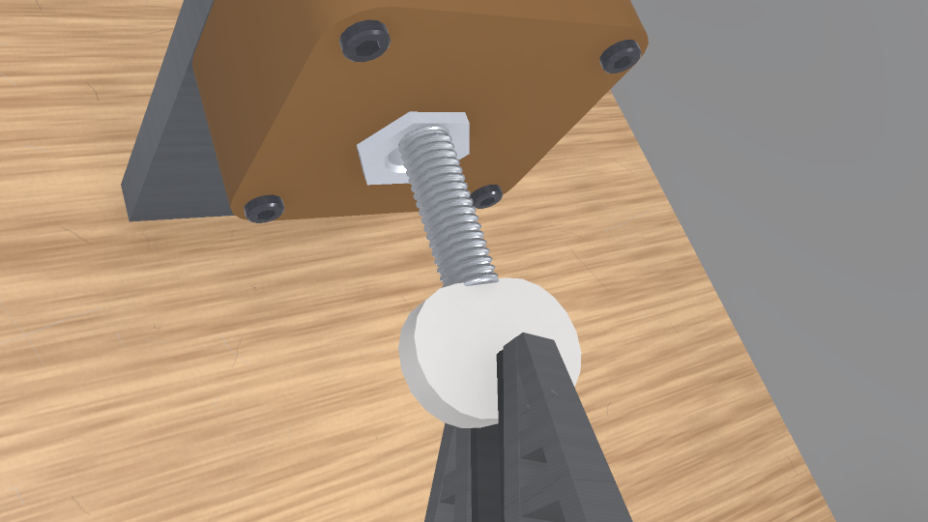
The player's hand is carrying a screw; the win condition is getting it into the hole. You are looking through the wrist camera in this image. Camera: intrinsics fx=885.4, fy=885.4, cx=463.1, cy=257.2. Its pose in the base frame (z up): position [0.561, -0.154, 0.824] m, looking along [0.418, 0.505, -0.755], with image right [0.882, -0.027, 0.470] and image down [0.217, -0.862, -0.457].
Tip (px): (423, 138)
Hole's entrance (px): (417, 155)
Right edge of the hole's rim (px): (443, 145)
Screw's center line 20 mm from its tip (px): (464, 263)
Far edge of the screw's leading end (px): (426, 148)
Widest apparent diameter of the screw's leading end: 53 px
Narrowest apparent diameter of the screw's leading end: 23 px
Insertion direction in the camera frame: [-0.32, -0.89, 0.34]
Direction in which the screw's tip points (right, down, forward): [-0.30, -0.91, 0.29]
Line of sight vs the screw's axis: 65 degrees

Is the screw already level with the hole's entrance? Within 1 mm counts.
Yes
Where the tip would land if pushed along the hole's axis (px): (422, 136)
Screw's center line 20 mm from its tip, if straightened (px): (467, 260)

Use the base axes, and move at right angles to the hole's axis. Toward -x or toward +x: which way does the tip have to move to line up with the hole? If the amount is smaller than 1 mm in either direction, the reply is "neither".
+x

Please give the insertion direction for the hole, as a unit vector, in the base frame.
[-0.33, 0.94, 0.00]

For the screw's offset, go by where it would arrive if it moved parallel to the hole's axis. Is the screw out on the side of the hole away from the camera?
No

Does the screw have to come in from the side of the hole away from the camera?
No

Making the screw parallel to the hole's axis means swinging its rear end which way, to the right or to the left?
Right

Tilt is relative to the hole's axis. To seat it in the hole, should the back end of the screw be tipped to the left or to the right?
right

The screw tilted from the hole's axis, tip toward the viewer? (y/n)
Yes

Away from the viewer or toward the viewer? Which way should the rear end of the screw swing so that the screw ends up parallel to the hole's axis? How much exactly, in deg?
3 degrees toward

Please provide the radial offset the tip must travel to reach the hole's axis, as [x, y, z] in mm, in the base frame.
[1.5, 0.5, -5.1]
